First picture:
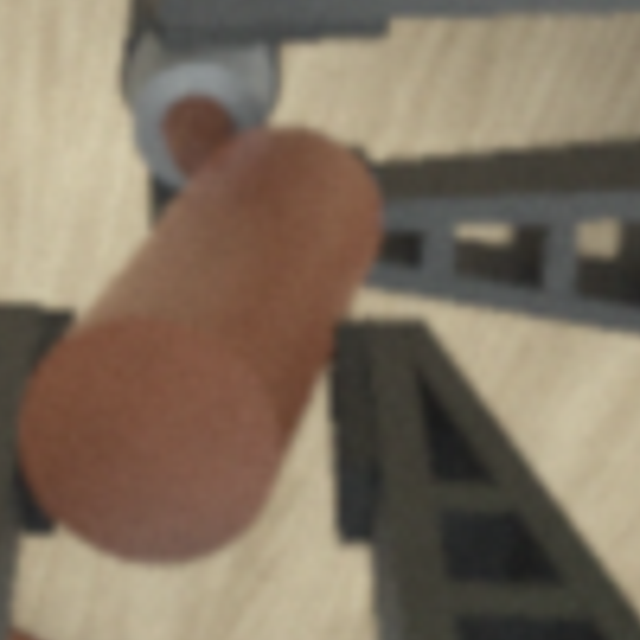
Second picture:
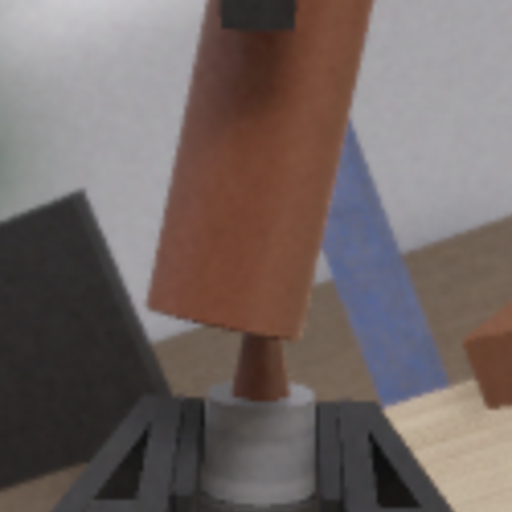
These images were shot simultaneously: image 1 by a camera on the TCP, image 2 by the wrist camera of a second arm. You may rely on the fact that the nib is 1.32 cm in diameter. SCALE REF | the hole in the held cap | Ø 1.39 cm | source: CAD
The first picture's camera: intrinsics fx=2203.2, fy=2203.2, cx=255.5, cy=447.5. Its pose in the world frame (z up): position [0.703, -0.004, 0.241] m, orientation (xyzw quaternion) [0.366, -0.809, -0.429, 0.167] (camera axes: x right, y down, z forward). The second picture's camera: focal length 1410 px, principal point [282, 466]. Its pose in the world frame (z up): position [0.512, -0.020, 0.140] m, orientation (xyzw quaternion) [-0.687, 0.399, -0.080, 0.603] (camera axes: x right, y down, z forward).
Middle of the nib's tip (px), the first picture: [196, 161]
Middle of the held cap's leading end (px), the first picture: [286, 217]
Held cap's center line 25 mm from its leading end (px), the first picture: [235, 300]
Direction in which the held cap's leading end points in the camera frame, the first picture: [0.16, -0.34, 0.92]
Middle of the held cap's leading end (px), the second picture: [222, 325]
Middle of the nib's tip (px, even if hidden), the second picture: [262, 329]
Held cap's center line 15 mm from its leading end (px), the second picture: [253, 179]
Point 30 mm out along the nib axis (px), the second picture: [270, 41]
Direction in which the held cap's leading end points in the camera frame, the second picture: [-0.21, 0.97, 0.14]
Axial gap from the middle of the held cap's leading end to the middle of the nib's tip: 2.1 mm
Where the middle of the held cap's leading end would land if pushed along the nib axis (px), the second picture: [222, 345]
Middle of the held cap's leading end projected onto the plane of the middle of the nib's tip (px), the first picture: [285, 207]

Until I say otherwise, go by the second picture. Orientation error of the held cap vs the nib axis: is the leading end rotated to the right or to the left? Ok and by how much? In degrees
11° left

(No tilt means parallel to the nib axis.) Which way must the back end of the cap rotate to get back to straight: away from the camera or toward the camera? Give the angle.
Toward the camera, 10°

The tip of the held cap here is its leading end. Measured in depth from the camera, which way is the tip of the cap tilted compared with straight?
Toward the camera

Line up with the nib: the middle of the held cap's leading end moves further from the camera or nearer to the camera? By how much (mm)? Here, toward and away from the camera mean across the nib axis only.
7.7 mm further

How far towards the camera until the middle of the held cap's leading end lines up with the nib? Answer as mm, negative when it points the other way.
-7.7
